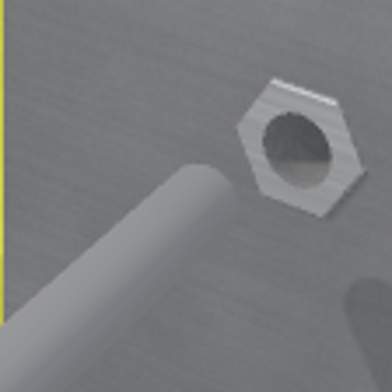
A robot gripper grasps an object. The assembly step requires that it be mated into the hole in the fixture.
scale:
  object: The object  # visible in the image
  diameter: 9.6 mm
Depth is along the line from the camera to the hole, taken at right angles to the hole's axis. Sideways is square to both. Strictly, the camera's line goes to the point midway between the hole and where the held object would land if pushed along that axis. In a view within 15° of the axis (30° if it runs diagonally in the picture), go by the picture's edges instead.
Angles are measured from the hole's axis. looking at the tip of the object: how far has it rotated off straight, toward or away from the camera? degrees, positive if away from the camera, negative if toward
+4°
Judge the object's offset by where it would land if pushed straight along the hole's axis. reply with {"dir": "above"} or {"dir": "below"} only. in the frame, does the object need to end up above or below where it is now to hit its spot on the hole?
{"dir": "below"}
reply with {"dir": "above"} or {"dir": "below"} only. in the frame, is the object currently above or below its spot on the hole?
{"dir": "above"}
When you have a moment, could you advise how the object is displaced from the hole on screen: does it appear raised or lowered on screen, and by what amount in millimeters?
Raised, 1 mm
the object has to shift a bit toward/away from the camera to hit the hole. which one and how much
away, 2 mm
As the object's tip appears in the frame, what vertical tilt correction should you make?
Tip tilted down
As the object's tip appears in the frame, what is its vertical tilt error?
Tip tilted up
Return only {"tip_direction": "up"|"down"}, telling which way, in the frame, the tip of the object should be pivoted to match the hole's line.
{"tip_direction": "down"}
